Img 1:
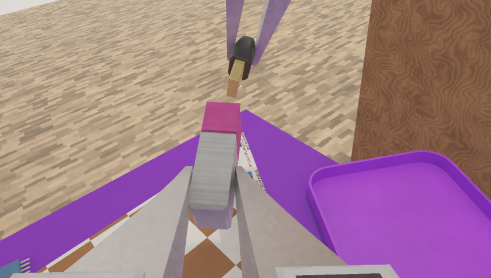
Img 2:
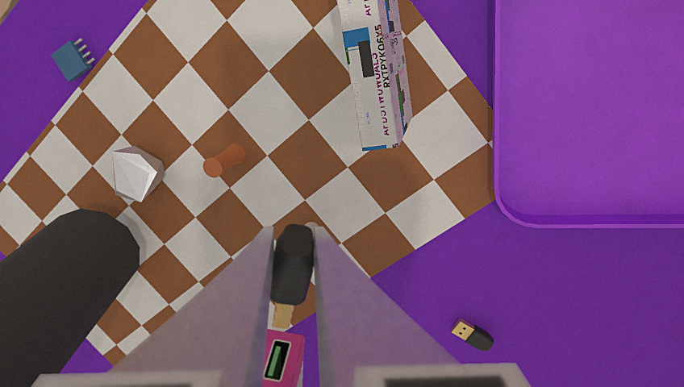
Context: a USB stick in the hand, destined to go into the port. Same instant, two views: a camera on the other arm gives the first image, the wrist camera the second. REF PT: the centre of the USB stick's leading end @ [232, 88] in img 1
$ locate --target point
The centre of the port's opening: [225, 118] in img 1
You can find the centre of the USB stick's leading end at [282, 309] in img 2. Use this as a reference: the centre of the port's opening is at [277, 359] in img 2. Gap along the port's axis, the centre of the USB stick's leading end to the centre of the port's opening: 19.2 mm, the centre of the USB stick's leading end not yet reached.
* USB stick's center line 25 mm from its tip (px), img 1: [245, 50]
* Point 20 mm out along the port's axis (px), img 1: [230, 80]
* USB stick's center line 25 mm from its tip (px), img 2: [295, 250]
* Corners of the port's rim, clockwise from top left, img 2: [274, 340], [290, 343], [279, 380], [263, 377]
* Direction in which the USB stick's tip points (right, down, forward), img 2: [-0.21, 0.73, 0.65]
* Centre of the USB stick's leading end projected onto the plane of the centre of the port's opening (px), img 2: [282, 347]
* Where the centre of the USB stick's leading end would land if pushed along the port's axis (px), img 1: [227, 124]
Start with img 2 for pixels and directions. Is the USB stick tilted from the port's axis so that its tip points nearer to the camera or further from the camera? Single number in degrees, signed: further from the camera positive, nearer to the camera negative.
2.2
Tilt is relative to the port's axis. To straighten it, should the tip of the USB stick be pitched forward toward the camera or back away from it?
The tip should be pitched forward toward the camera.
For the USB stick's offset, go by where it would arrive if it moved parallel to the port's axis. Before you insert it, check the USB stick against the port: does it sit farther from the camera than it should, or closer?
Farther
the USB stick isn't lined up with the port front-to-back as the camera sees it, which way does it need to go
forward, toward the camera
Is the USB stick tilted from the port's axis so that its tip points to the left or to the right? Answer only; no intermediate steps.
Left
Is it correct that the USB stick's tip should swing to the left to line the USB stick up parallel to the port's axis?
No
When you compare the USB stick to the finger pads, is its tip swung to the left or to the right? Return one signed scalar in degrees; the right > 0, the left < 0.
-7.8
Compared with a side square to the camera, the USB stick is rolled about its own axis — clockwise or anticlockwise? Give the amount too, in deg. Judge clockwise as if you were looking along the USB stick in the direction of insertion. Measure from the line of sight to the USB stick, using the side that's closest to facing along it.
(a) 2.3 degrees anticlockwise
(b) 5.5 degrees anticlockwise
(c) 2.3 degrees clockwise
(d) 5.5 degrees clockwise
b
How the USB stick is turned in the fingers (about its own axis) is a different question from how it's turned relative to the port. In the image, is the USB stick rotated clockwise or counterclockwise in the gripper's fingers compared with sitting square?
clockwise
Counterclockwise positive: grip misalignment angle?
-3.4°
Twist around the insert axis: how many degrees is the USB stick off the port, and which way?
9.4°, counterclockwise
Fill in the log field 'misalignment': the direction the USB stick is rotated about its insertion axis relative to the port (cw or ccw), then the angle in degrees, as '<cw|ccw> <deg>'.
ccw 9.4
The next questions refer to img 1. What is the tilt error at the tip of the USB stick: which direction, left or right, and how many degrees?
Left, 7.7°
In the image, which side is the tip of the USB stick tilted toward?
Left
